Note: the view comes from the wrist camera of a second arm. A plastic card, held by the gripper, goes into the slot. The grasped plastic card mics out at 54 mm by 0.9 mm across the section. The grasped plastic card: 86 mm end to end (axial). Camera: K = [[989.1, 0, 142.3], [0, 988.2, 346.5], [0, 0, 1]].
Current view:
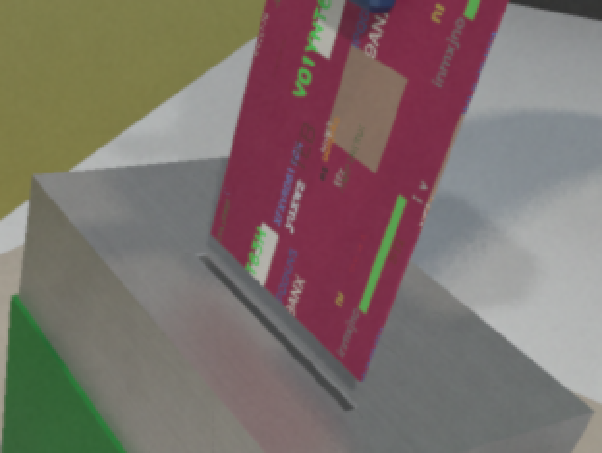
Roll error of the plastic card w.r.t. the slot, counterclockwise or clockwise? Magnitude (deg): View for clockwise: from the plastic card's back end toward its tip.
0 deg
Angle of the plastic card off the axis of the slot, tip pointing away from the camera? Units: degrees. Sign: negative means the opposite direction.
0
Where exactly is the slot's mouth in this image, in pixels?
(269, 324)
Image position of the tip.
(280, 301)
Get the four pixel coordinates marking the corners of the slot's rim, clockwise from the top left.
(197, 254), (206, 253), (356, 406), (346, 409)
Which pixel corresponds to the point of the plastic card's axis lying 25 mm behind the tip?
(312, 193)
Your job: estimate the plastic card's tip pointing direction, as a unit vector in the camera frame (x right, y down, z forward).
[-0.16, 0.79, 0.59]
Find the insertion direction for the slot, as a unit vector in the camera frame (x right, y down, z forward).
[-0.16, 0.79, 0.59]
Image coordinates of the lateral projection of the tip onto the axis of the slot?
(276, 300)
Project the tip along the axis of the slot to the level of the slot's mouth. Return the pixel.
(273, 325)
